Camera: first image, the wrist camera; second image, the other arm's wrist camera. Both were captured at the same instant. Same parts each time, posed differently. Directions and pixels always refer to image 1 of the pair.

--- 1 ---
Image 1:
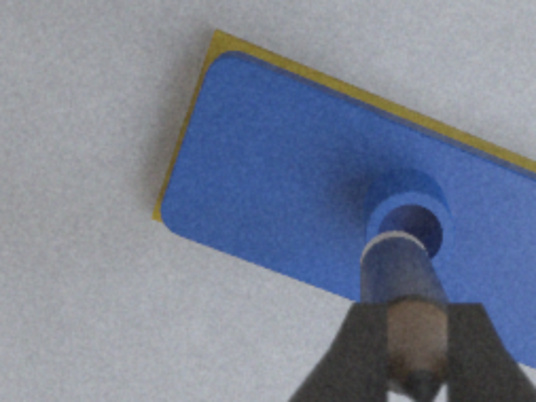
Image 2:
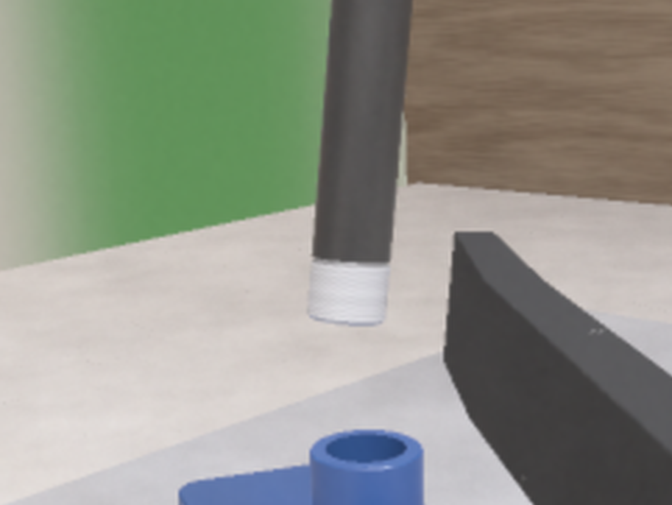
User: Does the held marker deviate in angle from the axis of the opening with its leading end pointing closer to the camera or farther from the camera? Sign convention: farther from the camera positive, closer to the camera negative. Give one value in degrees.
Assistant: 10
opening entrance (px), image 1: (410, 236)

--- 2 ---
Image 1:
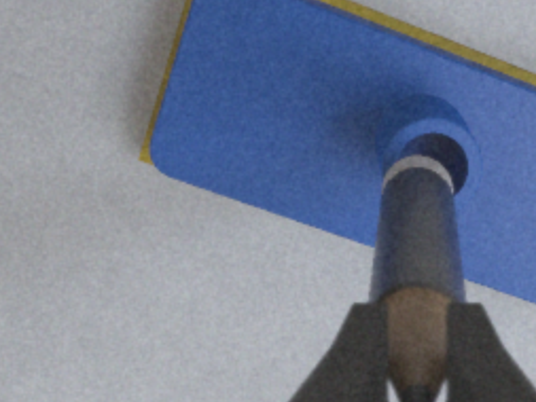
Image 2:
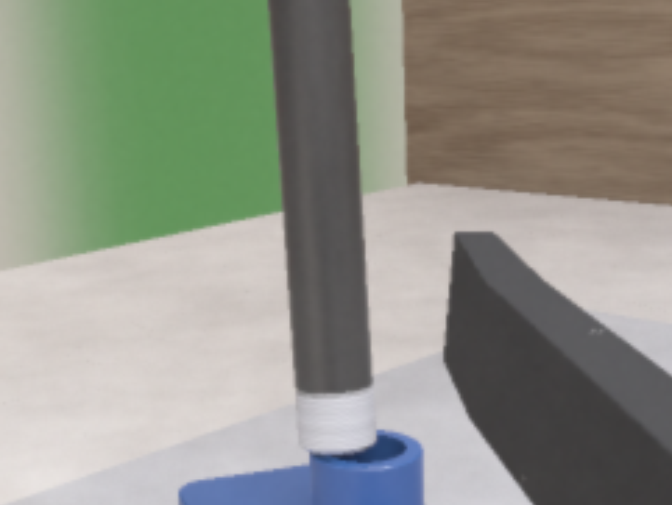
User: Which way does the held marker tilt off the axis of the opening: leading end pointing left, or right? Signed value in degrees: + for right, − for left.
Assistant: 4
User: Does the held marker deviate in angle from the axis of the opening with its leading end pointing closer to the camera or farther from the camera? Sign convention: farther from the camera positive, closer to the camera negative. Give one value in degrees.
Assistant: 4
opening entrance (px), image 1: (432, 169)
